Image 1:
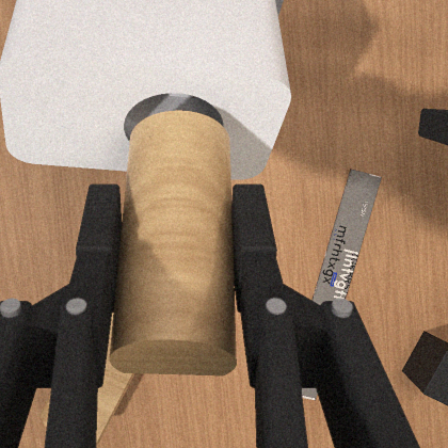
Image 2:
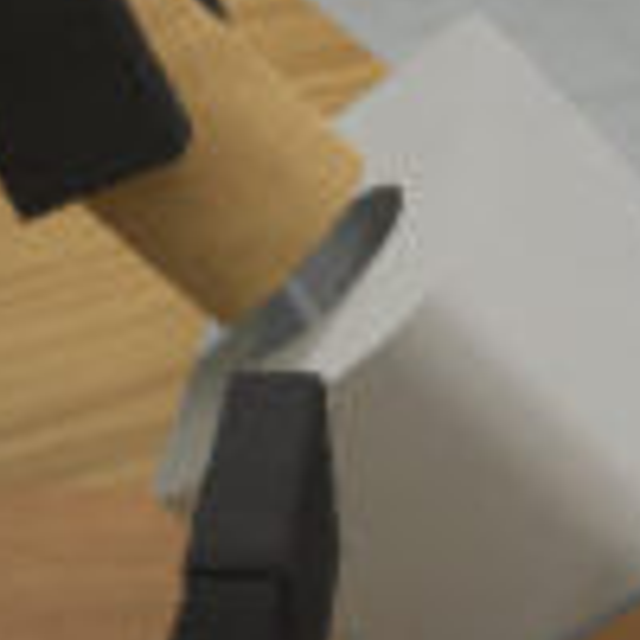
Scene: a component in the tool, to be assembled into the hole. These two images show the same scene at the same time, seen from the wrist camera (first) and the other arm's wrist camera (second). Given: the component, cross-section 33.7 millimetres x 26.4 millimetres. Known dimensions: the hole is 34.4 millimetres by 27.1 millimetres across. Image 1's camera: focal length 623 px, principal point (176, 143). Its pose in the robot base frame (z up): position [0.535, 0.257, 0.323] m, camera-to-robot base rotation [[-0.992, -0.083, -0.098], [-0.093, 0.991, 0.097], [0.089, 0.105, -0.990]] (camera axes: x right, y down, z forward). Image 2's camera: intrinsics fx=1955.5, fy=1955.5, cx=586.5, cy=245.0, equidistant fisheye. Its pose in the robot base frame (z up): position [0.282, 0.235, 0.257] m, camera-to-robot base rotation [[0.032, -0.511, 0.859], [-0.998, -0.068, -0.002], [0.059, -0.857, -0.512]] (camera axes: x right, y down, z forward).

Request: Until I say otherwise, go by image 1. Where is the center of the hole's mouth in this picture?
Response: (173, 128)

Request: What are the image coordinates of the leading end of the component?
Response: (179, 143)

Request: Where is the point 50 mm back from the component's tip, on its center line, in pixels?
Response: (175, 280)

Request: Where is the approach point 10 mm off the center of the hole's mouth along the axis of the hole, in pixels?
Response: (173, 150)

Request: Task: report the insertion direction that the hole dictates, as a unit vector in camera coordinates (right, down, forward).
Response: [0.00, -0.76, 0.65]

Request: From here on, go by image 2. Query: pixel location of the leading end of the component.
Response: (282, 243)

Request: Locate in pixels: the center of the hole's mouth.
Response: (315, 272)

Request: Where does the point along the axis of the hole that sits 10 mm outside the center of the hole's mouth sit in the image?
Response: (266, 225)

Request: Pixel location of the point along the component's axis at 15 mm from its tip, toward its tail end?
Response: (203, 172)

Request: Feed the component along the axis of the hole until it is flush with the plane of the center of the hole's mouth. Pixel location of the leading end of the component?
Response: (317, 277)

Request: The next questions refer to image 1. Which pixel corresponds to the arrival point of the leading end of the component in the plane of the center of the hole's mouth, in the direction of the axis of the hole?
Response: (179, 127)

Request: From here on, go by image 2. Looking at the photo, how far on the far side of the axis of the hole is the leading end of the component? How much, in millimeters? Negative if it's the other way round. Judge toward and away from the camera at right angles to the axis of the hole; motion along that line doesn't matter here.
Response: -2.2

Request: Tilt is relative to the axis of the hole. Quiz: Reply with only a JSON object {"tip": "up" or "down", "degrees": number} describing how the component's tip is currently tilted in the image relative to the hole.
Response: {"tip": "up", "degrees": 2}

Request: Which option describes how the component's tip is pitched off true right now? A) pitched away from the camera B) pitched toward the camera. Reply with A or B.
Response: B

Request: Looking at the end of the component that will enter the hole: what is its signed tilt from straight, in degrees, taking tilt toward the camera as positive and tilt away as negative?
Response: 2°

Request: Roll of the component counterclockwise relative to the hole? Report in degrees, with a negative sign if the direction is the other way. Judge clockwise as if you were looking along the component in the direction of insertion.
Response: 7

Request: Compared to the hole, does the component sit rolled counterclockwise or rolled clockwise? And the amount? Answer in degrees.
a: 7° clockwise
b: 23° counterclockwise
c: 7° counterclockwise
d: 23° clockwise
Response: c

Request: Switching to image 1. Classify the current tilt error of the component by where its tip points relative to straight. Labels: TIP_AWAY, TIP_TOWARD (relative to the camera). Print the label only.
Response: TIP_TOWARD

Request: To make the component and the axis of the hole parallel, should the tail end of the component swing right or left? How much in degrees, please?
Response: right, 2°

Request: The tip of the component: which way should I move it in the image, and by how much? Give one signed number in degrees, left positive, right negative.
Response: 2°

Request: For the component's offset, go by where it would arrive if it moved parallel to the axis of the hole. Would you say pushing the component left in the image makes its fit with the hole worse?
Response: No

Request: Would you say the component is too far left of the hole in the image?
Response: No
